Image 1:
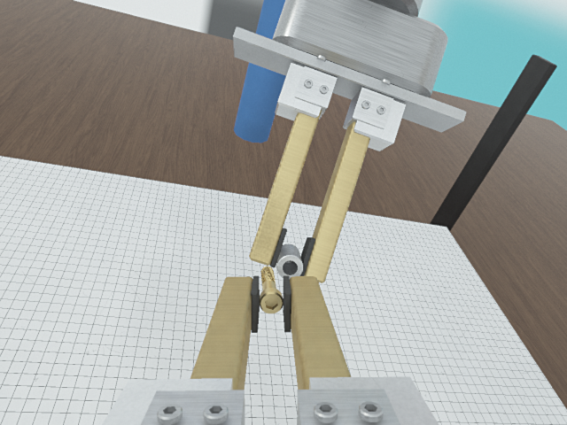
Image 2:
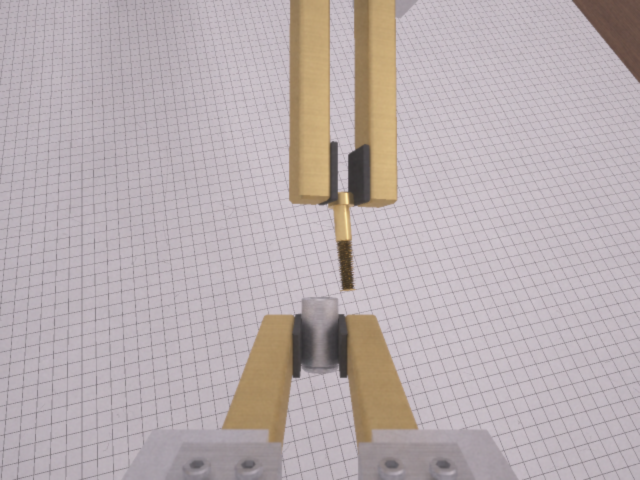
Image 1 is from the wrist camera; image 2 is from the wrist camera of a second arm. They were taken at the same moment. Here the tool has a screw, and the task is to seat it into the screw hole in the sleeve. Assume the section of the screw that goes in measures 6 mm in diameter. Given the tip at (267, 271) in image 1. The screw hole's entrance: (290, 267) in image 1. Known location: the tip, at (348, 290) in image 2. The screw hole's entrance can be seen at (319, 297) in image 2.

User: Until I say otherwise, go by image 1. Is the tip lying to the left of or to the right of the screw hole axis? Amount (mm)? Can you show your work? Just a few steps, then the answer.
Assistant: Tip at (267, 271), screw hole at (290, 267)
Gap along the axis ≈ 2.2 mm
Pushed straight in, it lands at (267, 270)
Its miss has a component of 23.0 px to the left
Scale that way ≈ 2.13 px/mm
Offset = 23.0 / 2.13 = 10.8 mm
Final answer: 10.8 mm left
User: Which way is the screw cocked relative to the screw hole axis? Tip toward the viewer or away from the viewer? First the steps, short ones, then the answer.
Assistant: If it were straight, the screw would be seen about 17° from end-on
It's seen about 21° from end-on
Its tail end leans 21 - 17 = 4° away from the viewer, so its tip points toward the viewer
Final answer: Toward
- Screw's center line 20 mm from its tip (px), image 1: (269, 288)
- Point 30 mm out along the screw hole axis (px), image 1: (293, 289)
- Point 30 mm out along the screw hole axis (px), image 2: (319, 209)
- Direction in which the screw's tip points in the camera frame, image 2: [0.08, 0.99, -0.10]
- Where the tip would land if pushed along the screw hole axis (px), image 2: (348, 297)
